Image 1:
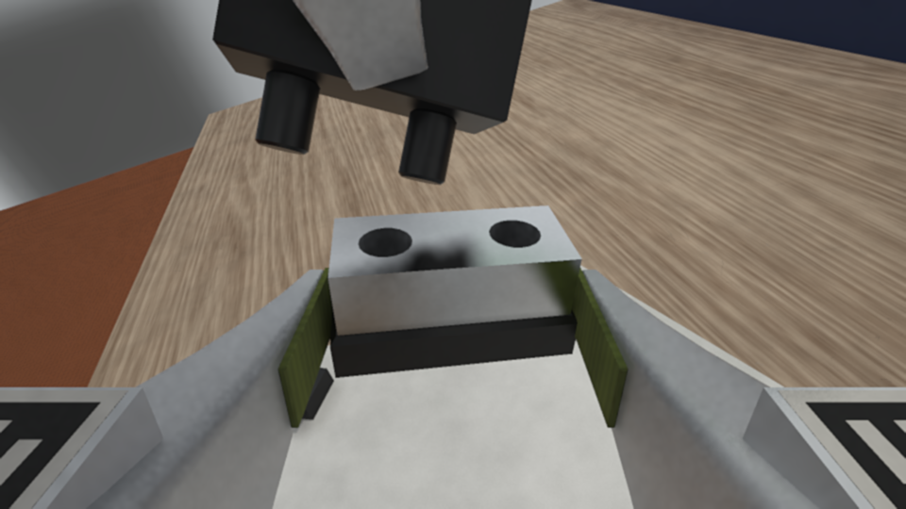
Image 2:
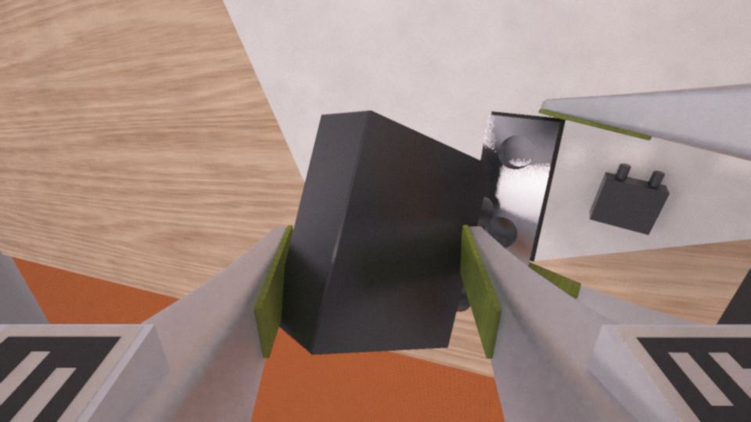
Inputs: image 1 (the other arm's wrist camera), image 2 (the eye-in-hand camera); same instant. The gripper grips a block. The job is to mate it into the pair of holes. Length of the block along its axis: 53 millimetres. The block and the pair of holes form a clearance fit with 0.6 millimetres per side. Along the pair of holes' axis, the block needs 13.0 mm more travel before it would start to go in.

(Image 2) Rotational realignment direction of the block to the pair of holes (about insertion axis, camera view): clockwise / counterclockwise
clockwise
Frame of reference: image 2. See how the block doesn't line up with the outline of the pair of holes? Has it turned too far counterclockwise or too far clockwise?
counterclockwise
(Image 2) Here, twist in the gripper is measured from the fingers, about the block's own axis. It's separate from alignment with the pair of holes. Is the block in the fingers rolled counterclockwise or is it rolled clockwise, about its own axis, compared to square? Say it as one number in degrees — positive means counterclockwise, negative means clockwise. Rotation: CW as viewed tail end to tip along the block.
-21
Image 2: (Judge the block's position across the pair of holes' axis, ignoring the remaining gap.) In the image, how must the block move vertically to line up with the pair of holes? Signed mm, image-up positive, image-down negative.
+16.1 mm
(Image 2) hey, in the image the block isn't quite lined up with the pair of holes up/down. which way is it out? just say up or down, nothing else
down
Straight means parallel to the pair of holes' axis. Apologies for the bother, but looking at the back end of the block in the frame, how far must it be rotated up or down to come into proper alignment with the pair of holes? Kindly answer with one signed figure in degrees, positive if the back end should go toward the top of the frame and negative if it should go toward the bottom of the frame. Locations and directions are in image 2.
-18°
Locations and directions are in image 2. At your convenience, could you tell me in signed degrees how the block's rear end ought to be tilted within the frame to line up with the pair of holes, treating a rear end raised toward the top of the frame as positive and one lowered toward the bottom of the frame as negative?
-18°
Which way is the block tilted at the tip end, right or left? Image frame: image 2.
Right
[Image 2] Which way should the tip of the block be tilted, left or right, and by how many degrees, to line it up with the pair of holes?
Left, 26 degrees
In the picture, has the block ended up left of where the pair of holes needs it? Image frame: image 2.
Yes
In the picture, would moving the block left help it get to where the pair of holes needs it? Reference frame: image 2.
No
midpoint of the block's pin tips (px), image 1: x=354, y=165
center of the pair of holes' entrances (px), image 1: x=451, y=237
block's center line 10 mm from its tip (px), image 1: x=364, y=109
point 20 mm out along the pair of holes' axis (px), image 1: x=453, y=135
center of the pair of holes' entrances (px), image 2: x=508, y=193
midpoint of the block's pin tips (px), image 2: x=471, y=254
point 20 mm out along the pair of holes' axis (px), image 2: x=498, y=205
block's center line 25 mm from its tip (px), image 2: x=410, y=242
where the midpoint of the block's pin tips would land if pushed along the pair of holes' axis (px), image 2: x=479, y=242
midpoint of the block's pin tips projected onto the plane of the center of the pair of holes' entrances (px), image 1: x=360, y=227
